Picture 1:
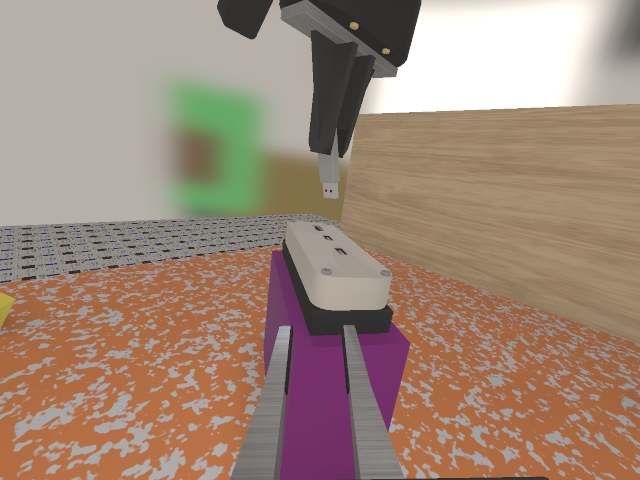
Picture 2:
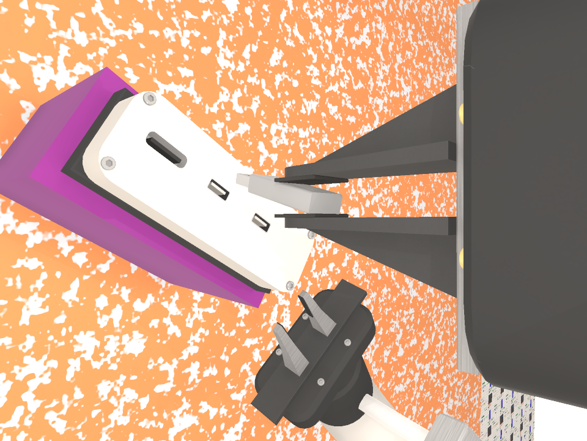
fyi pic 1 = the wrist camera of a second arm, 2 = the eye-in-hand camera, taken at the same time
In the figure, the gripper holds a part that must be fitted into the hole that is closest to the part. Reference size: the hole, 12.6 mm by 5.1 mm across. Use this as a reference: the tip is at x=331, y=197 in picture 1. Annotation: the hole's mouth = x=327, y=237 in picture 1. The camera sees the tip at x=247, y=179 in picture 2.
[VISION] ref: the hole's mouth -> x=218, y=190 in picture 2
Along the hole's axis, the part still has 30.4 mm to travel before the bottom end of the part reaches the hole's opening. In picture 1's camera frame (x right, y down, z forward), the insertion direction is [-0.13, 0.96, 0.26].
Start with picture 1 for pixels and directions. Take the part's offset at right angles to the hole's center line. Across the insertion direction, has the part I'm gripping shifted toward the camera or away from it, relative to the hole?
It has shifted away from the camera.
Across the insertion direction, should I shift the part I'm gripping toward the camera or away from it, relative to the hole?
I should shift it toward the camera.
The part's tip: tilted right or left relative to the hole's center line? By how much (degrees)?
right, 12 degrees
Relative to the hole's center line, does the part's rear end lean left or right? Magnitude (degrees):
left, 12 degrees
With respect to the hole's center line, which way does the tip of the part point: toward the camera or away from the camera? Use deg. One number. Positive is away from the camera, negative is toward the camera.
6
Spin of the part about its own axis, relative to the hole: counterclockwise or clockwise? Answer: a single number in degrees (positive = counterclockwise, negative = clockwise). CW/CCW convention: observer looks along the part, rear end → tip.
30
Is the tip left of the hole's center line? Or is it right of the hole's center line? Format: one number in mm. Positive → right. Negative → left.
-2
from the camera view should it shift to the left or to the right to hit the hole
to the right
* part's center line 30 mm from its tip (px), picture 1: x=328, y=157
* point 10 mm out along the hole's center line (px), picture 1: x=329, y=225
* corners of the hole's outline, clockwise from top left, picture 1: x=322, y=235, x=328, y=235, x=333, y=240, x=326, y=240
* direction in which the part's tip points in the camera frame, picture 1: [0.09, 0.94, 0.34]
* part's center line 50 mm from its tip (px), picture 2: x=324, y=203
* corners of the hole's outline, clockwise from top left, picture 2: x=211, y=178, x=229, y=192, x=225, y=201, x=207, y=187
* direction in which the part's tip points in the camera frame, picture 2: [-0.62, -0.24, 0.75]
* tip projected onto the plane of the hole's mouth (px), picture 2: x=208, y=181
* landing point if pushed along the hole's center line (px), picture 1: x=325, y=235
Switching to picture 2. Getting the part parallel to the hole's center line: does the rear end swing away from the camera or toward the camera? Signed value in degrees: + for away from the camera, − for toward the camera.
6
